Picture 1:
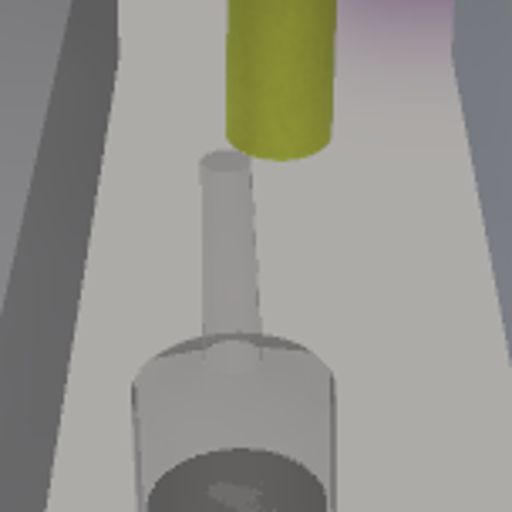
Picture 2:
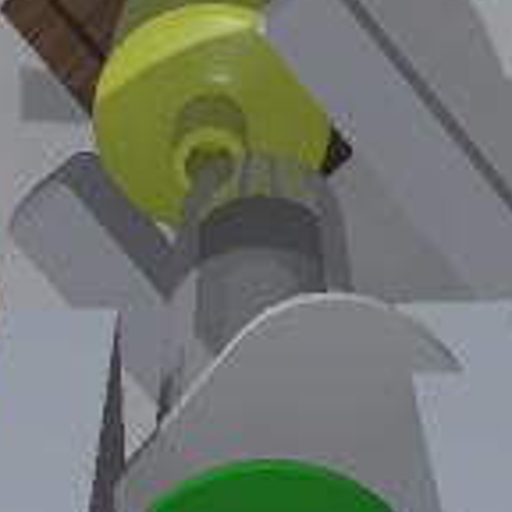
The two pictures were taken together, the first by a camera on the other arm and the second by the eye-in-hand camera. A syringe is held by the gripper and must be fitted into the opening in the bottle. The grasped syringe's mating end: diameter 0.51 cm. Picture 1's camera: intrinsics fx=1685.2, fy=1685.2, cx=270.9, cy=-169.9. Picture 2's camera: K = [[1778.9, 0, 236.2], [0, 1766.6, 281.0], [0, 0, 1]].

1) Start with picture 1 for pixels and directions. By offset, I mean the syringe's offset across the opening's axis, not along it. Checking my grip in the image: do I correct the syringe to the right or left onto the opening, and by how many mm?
Right, 4.3 mm
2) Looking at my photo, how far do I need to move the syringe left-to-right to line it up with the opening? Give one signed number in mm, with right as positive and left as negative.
+4.3 mm
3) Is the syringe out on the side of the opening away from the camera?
No
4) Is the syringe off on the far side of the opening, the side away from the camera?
No
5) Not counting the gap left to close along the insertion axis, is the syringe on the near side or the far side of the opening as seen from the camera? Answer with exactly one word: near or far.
near
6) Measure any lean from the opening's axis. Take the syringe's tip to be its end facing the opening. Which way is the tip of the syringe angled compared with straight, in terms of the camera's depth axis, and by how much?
Away from the camera, 2°
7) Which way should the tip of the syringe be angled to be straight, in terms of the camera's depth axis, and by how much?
Toward the camera, 2°
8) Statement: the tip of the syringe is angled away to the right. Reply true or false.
false
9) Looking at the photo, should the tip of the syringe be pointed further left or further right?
It should be pointed further right.
